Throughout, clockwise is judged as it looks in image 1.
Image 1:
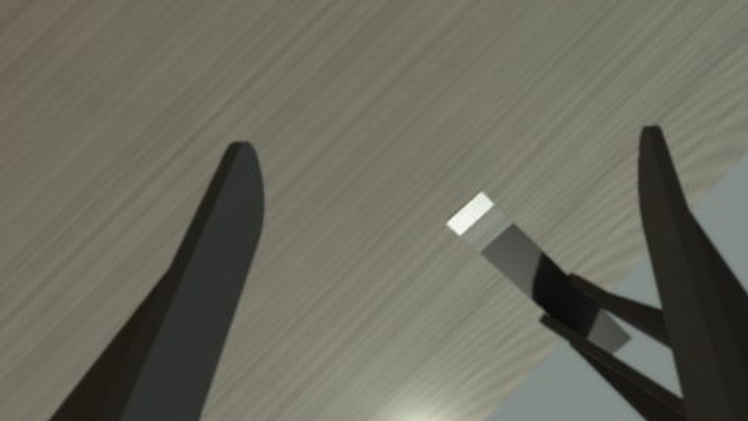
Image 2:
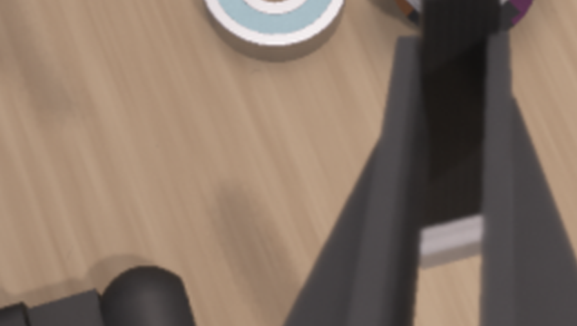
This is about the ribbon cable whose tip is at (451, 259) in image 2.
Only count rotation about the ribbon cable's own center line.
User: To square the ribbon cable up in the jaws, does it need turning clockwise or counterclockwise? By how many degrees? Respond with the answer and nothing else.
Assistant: counterclockwise, 18 deg
